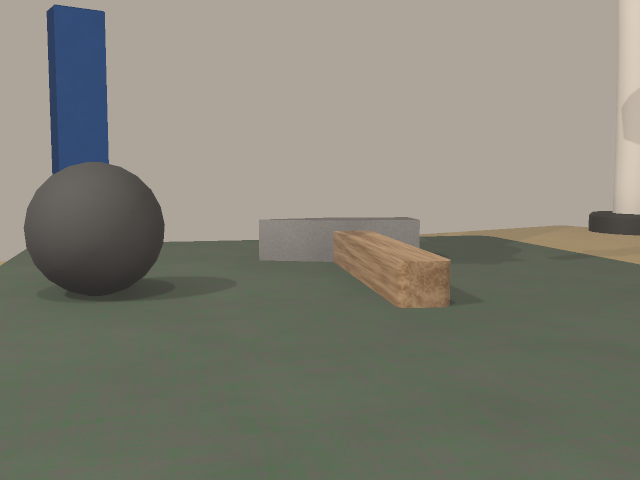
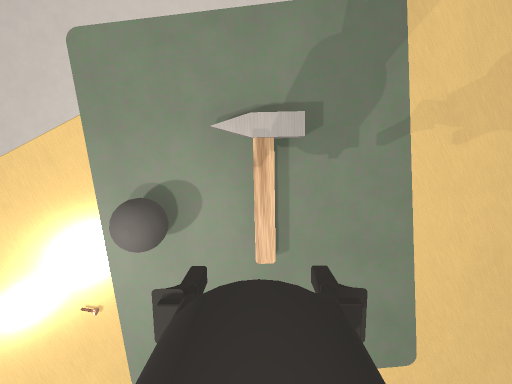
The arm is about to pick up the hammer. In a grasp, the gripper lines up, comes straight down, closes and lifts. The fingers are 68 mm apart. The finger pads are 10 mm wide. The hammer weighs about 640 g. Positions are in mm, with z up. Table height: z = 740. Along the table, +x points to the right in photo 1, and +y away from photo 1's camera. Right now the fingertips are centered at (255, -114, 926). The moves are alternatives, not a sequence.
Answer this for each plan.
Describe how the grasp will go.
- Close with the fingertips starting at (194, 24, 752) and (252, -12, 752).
A finger hits the hammer on the way in.
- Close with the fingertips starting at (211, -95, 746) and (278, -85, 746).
It swings in the fingers, since they grip too far from its center of mass.
